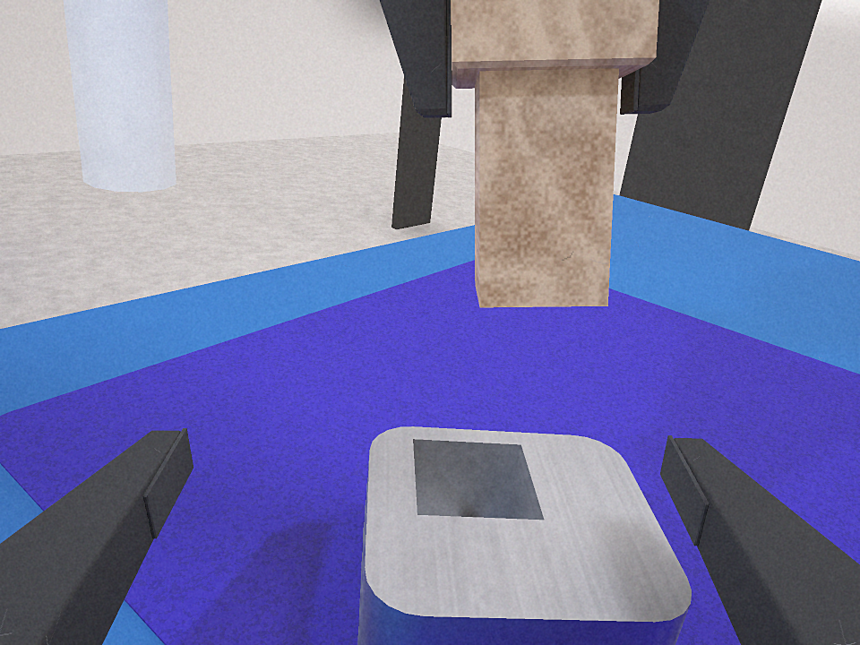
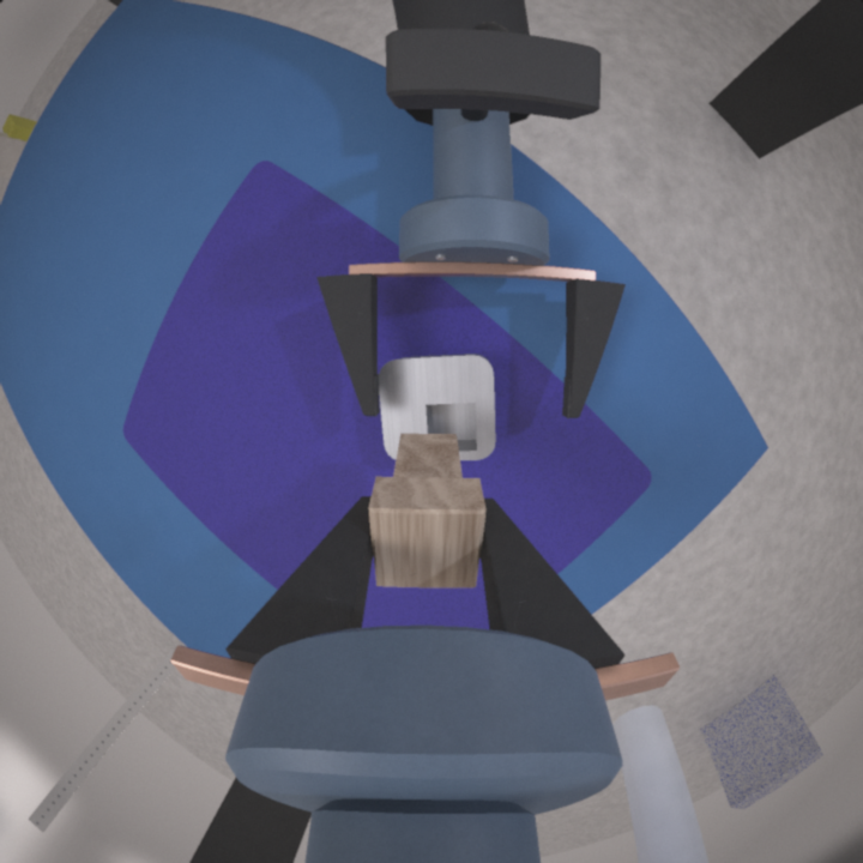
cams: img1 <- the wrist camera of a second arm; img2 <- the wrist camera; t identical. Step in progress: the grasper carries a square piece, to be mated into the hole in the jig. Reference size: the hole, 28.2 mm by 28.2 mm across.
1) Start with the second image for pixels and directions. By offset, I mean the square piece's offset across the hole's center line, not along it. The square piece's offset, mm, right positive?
-7.3 mm
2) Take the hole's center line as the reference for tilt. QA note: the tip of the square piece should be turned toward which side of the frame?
Right
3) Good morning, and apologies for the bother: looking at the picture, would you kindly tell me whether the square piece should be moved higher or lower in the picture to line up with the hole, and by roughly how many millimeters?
Higher, by 3.5 mm
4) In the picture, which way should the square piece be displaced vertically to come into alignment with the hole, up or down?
Up
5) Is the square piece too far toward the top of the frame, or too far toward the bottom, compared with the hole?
Too far toward the bottom
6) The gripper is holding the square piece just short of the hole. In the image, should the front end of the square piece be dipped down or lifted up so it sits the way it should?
down
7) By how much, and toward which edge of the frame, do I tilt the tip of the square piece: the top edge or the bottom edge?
11° toward the bottom edge
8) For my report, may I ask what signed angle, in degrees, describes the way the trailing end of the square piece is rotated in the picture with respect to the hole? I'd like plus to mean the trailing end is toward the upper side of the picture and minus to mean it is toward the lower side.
-11°
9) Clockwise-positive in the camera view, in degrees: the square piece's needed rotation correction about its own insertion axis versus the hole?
-5°
